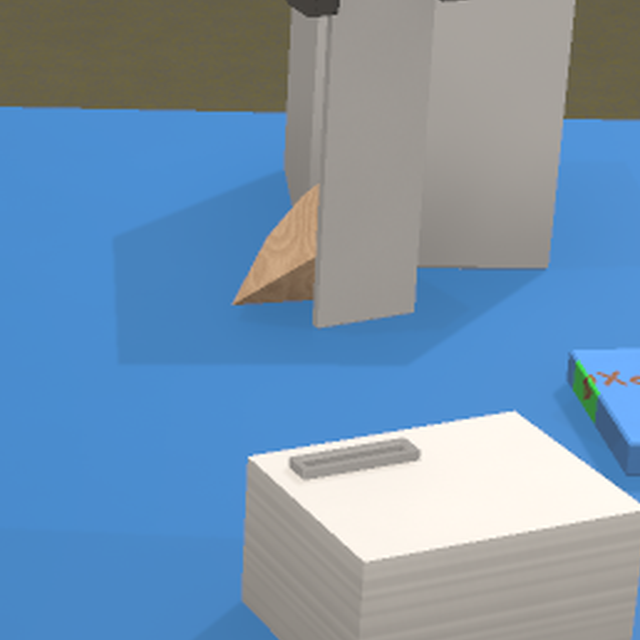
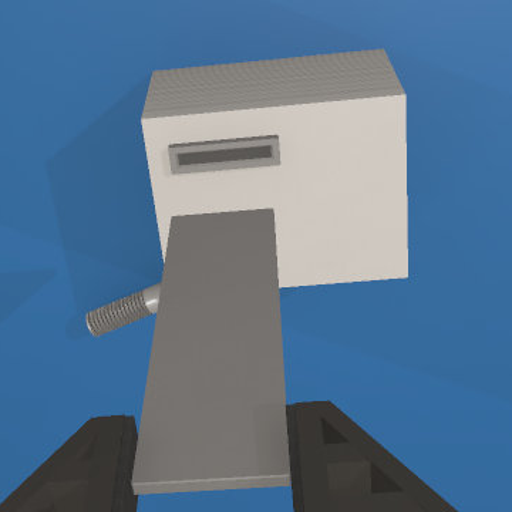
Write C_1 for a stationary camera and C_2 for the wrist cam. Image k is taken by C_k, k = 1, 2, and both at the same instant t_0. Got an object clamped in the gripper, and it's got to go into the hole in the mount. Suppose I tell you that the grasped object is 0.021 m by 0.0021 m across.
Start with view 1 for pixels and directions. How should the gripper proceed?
It's lined up and straight, so guide it straight in.

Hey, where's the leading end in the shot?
[363, 319]

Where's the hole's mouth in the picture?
[355, 453]

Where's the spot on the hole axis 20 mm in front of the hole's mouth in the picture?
[361, 360]

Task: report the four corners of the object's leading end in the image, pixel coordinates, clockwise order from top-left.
[312, 325], [409, 309], [414, 312], [317, 329]

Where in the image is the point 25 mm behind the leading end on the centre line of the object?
[370, 196]

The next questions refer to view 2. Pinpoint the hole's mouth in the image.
[224, 156]

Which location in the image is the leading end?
[222, 216]

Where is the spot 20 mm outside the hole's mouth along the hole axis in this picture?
[223, 196]

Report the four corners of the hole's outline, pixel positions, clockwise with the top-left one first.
[177, 155], [270, 146], [271, 158], [178, 166]

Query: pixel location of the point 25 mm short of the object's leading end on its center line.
[219, 285]

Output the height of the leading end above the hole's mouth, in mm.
28.7

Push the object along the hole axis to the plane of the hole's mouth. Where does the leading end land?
[224, 155]

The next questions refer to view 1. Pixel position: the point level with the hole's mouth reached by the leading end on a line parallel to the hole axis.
[354, 453]
